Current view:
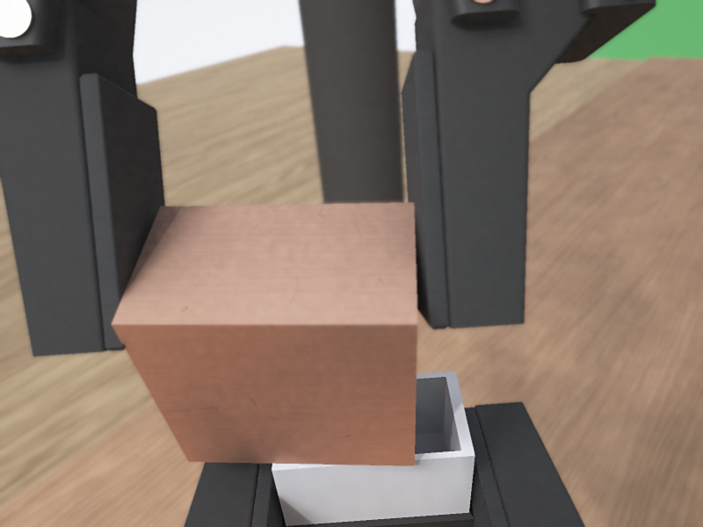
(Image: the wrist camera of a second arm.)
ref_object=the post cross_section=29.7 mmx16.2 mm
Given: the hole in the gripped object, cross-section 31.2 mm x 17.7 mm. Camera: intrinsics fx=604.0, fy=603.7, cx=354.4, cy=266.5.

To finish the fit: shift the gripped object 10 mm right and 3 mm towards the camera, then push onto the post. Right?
Not yet. Tilt the gripped object's rear end 7.5° away from the camera, pivoting on its leading end. Turn it 5.7° counterclockwise, as seen from its rear end. Then make that move, and push it straight on.
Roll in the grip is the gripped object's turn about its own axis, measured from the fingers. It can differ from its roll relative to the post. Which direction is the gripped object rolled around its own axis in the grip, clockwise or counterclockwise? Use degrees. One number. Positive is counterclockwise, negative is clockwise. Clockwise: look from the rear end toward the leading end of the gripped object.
-5.2
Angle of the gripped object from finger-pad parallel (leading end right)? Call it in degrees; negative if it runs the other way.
+0.3
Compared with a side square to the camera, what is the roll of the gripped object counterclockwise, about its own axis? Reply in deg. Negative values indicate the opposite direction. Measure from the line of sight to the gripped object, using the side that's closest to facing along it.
-16.9
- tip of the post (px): x=369, y=417
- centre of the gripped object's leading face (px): x=307, y=405
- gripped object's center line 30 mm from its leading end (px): x=278, y=275
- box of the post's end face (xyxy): [271, 371, 474, 470]
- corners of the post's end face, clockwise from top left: x=278, y=384, x=455, y=371, x=474, y=455, x=271, y=470
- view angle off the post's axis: 37.5°
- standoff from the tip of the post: 2 mm
